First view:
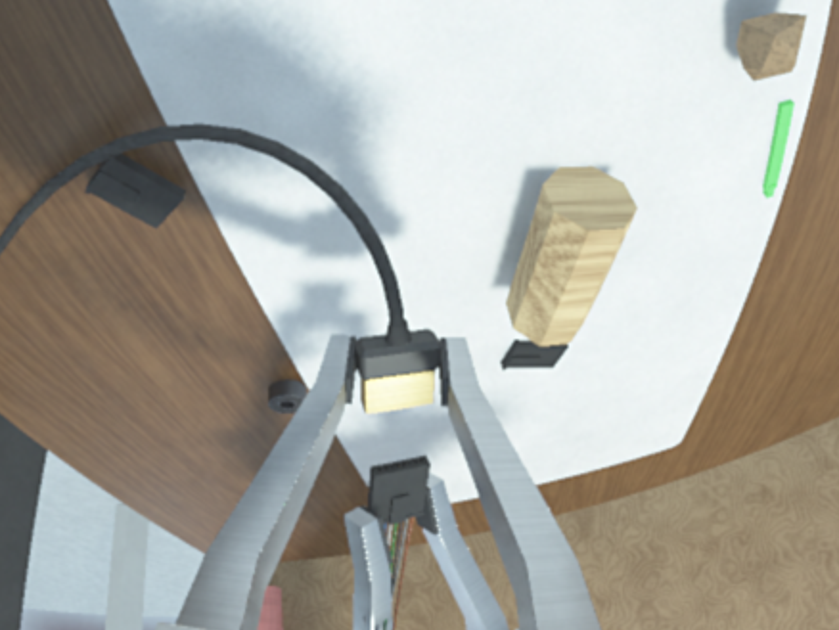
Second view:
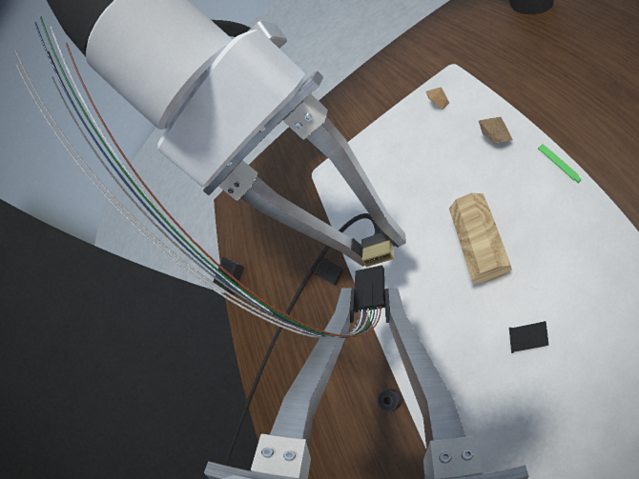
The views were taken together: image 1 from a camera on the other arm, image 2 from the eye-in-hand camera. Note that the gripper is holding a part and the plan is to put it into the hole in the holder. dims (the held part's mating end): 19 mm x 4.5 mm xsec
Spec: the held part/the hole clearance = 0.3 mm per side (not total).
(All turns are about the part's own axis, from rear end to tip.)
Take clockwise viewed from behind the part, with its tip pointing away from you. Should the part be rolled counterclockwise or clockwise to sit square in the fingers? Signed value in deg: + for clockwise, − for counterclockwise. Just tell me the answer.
21
